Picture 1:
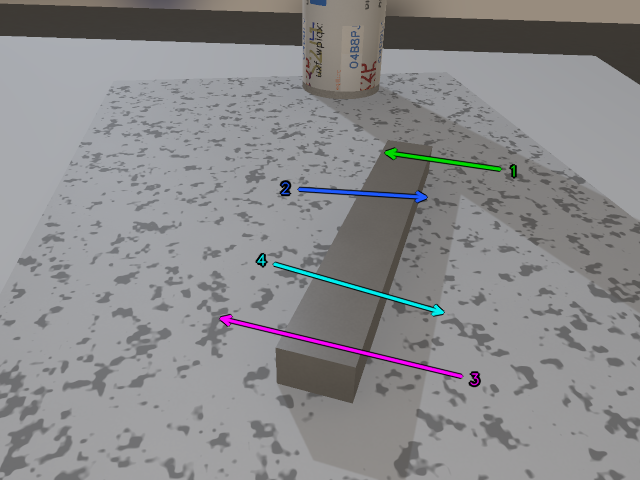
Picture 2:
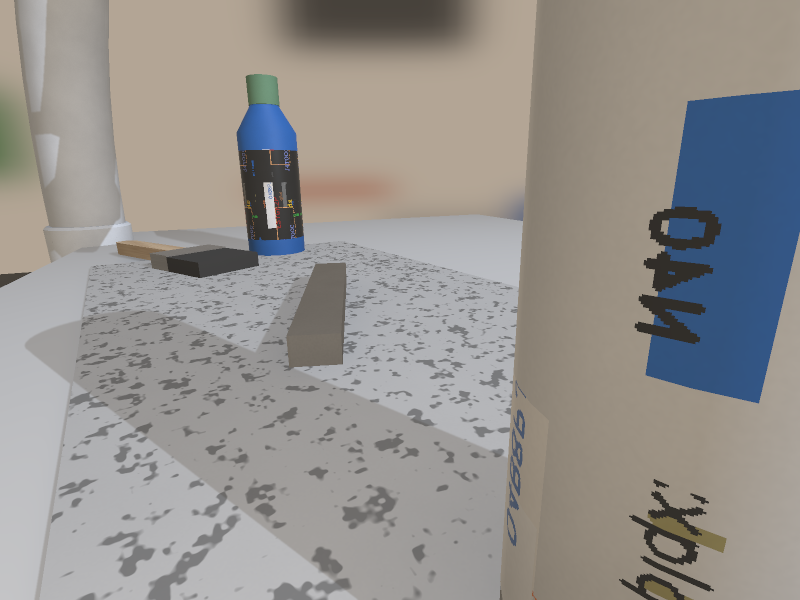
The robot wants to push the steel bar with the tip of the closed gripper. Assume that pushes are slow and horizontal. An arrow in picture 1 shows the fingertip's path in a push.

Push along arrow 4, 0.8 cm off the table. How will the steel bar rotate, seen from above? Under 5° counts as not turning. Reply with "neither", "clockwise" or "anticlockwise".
anticlockwise
